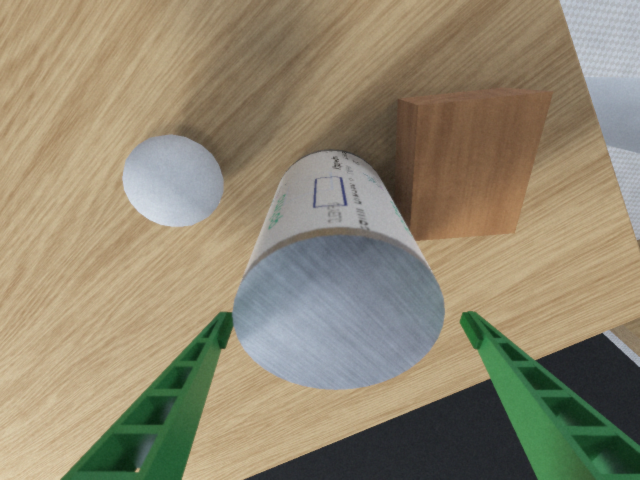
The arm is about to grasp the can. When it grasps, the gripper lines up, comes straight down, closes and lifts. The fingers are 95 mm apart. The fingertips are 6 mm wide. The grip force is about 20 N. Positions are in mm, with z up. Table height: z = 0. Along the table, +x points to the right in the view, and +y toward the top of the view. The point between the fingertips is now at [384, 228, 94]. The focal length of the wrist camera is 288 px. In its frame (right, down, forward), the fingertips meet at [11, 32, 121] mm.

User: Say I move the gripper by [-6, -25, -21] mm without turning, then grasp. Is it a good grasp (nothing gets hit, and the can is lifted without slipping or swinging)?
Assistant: No.

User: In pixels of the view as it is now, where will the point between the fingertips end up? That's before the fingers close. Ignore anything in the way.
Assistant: [329, 321]
